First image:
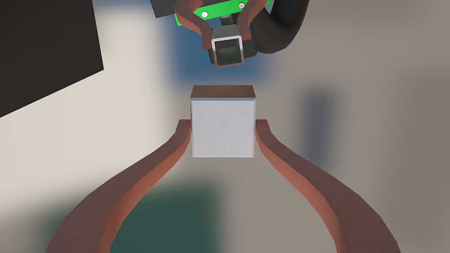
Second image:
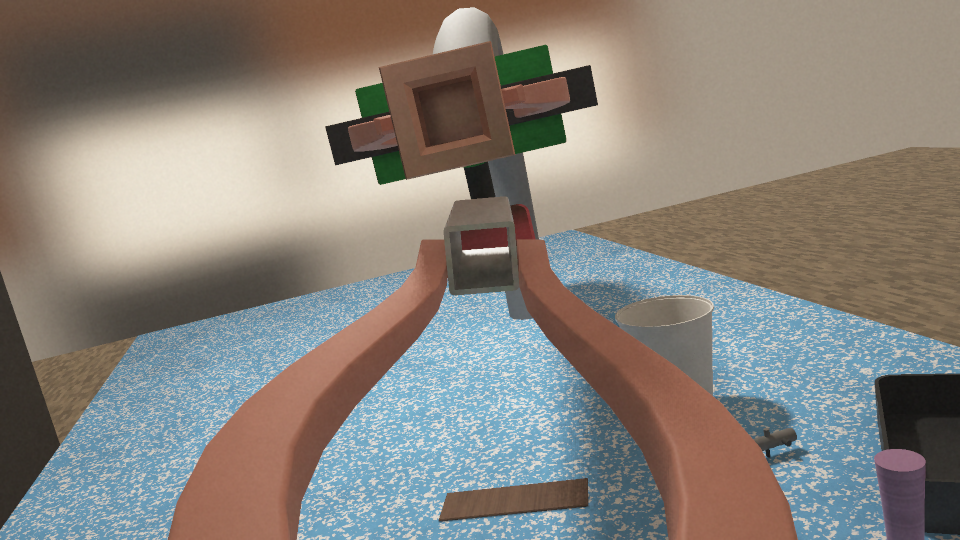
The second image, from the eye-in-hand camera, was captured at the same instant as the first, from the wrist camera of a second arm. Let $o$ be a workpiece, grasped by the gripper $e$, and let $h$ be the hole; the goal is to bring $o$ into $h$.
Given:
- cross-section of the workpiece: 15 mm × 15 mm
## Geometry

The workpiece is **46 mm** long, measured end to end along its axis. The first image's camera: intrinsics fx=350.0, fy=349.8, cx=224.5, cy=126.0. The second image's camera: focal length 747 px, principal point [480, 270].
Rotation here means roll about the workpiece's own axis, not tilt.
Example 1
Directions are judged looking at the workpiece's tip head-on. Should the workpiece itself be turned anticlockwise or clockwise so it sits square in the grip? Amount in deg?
5° anticlockwise

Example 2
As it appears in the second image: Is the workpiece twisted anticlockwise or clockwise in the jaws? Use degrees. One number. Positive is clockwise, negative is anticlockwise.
-5
